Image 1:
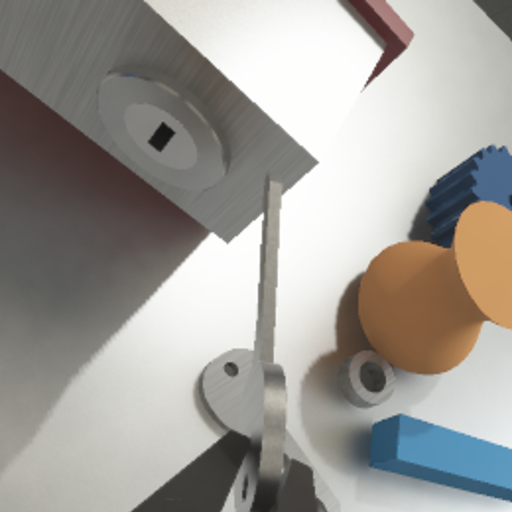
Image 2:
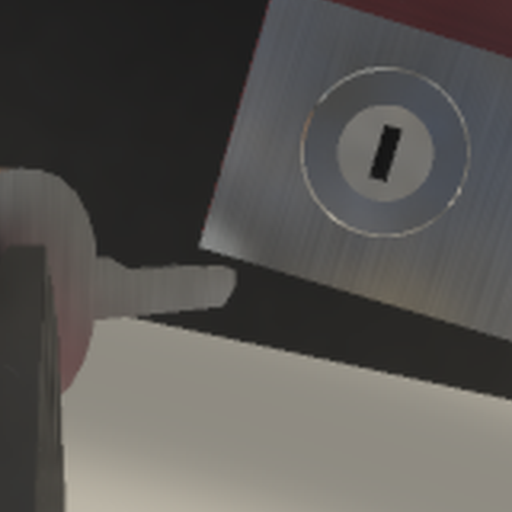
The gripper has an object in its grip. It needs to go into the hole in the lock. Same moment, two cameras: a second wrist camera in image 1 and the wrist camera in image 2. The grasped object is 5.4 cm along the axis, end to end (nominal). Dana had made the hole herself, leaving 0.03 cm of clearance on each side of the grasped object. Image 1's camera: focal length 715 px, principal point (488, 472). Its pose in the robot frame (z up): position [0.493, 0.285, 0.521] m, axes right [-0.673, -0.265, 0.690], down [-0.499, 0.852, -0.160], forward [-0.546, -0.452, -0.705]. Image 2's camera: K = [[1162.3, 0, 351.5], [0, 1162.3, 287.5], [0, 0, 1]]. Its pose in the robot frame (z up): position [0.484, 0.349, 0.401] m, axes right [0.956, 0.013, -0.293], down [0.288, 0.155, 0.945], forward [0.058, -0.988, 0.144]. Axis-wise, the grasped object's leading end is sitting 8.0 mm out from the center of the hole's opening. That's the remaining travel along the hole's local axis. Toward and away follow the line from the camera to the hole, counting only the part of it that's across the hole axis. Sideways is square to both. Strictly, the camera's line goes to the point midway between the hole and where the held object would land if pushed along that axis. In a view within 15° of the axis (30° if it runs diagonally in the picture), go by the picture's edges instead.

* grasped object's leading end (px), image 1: (272, 176)
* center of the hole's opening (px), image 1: (161, 137)
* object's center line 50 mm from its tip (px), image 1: (255, 490)
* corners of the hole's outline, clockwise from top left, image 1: (162, 121), (176, 132), (160, 152), (147, 142)
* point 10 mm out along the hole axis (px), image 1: (132, 176)
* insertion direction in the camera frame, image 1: [0.26, -0.85, 0.45]
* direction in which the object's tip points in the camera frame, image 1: [-0.02, -0.98, 0.21]
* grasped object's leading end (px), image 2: (228, 278)
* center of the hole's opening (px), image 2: (385, 153)
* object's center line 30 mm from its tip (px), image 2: (94, 286)
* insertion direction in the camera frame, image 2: [-0.01, -0.16, 0.99]
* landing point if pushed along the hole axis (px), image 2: (233, 269)
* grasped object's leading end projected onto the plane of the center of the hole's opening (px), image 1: (292, 143)
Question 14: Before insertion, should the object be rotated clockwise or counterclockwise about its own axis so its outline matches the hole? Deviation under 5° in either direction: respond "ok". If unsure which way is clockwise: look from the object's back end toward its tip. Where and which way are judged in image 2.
clockwise
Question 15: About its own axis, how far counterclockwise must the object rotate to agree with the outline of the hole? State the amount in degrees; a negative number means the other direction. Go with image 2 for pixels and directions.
-16
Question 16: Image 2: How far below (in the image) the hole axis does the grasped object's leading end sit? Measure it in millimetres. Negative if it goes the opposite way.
15
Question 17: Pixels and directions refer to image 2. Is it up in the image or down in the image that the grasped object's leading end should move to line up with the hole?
up
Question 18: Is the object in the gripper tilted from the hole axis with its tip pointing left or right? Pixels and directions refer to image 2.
right
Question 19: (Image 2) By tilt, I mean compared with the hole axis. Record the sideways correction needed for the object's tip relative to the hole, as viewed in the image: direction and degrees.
Left, 22°
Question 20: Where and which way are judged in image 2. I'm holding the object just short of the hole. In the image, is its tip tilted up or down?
Down
